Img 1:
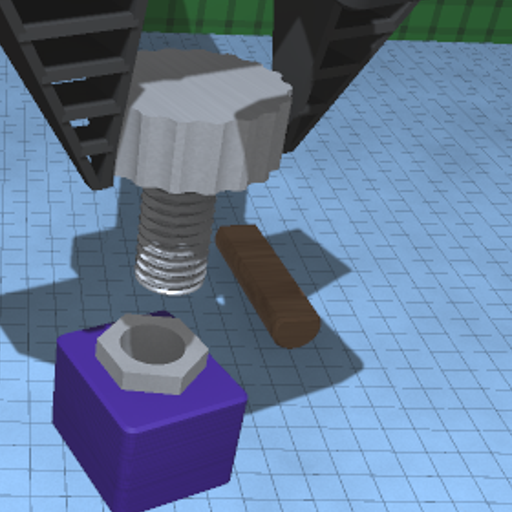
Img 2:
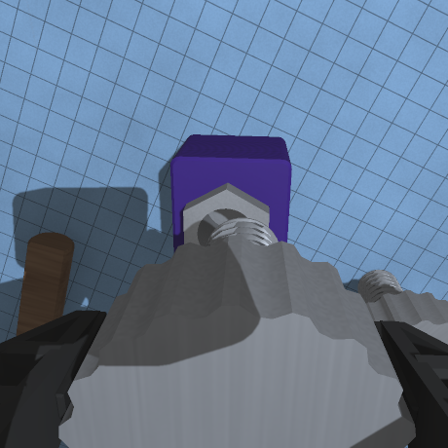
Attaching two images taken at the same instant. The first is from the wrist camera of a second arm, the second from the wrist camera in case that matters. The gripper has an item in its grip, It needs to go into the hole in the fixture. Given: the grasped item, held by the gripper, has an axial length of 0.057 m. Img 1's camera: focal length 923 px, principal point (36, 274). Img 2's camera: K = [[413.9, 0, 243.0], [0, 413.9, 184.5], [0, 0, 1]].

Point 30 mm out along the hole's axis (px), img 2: (218, 282)
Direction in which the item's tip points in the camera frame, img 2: [0.01, -0.34, 0.94]
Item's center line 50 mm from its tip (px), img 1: (189, 108)
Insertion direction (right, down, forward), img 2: [0.04, -0.34, 0.94]
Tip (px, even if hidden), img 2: (242, 249)
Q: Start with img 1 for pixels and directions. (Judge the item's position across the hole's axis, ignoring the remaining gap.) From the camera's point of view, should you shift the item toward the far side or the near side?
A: The far side
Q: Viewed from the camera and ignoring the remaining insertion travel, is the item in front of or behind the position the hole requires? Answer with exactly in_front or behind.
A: in_front
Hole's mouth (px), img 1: (152, 344)
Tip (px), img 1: (169, 276)
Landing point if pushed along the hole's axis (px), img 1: (155, 375)
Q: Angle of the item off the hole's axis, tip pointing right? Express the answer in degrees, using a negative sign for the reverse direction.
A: 1
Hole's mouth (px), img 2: (226, 235)
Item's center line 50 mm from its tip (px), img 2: (237, 410)
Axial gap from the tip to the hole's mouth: 35 mm
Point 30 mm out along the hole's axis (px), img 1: (163, 263)
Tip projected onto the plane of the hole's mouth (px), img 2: (246, 200)
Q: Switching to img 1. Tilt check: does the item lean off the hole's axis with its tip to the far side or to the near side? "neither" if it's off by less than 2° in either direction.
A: neither
